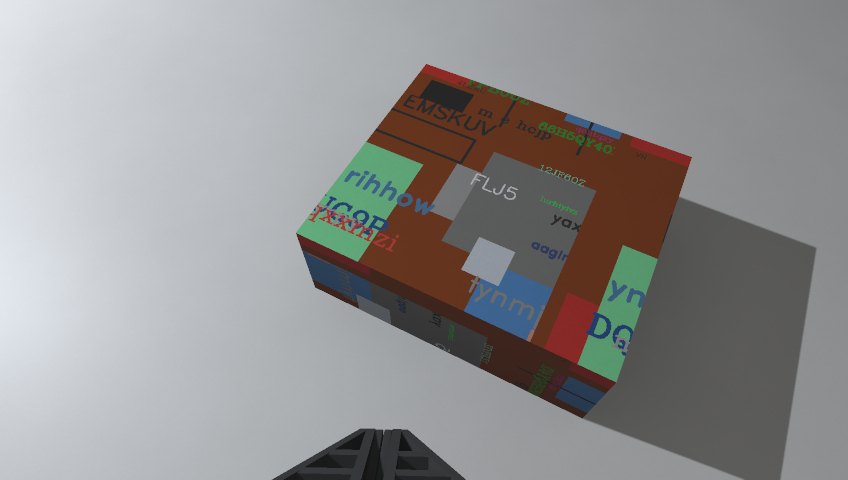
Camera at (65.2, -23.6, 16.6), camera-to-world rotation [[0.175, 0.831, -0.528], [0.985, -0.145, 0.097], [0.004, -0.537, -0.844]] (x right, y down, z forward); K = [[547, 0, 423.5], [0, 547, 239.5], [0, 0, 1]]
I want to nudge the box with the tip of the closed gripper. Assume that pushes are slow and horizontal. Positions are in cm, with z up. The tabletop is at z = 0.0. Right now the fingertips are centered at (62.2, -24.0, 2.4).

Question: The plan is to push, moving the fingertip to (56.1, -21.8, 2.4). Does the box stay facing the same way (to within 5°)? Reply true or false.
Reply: false

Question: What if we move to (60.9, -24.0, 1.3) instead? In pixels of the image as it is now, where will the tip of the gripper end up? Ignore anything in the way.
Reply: (380, 409)

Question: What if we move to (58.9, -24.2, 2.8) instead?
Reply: (359, 322)

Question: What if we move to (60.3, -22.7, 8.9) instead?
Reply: (424, 234)

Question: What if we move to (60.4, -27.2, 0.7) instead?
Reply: (267, 418)

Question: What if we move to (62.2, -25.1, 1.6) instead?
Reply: (344, 462)
